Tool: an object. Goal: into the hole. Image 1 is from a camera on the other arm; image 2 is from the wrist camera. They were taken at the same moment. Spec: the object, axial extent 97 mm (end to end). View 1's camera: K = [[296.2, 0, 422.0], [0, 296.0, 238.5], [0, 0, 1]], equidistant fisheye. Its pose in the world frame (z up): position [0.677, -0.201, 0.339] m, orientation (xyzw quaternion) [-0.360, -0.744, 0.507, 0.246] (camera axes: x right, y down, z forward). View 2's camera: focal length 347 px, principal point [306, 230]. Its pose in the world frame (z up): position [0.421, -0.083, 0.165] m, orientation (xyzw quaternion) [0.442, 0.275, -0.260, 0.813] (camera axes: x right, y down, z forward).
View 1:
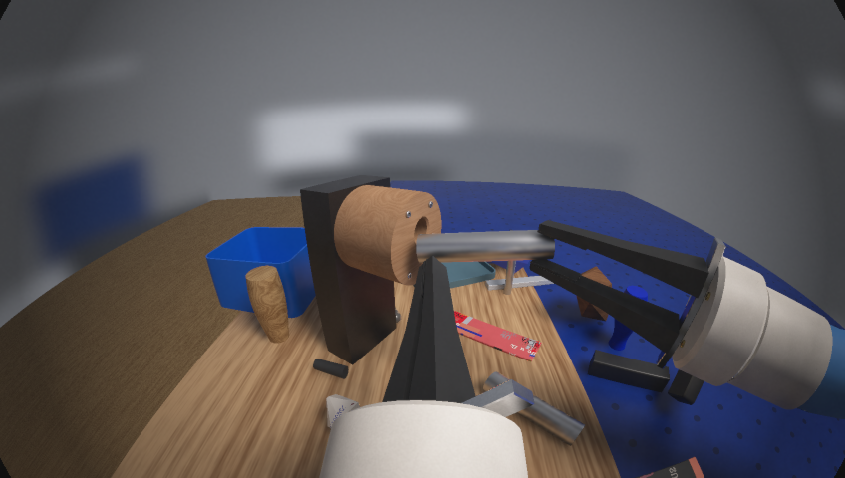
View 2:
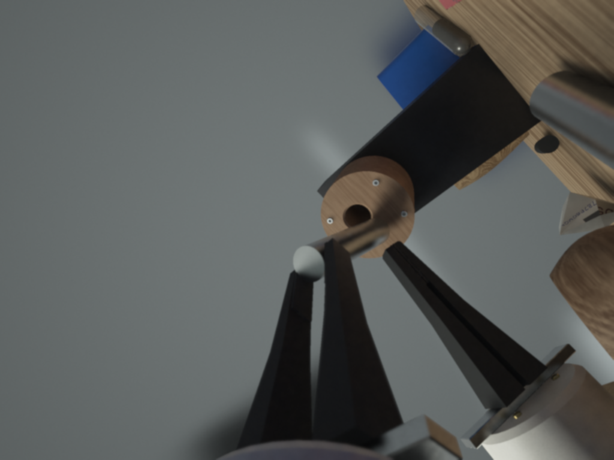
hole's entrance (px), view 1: [422, 231]
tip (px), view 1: [419, 248]
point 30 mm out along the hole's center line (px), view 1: [456, 238]
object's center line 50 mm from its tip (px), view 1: [487, 246]
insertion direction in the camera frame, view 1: [-0.85, -0.19, 0.49]
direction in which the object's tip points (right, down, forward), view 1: [-0.97, 0.03, 0.23]
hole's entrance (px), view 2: [357, 217]
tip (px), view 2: [376, 231]
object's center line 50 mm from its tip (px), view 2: [347, 245]
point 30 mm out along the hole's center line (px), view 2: [352, 232]
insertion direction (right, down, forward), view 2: [0.26, -0.39, 0.88]
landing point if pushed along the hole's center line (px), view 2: [377, 227]
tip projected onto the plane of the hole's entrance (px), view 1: [410, 246]
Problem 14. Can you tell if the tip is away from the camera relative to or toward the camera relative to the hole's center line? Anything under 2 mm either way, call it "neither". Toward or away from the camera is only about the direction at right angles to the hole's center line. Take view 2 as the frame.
away
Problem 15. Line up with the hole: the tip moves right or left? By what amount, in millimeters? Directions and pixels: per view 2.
left, 17.5 mm
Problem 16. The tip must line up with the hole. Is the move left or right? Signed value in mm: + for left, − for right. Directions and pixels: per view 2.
17.5
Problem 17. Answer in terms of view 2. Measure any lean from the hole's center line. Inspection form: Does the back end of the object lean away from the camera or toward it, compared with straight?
The back end leans 6° toward the camera.
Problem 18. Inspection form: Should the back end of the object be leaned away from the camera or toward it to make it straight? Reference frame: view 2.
The back end should be leaned 6° away from the camera.
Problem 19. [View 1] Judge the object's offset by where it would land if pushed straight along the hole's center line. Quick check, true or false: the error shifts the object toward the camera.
True
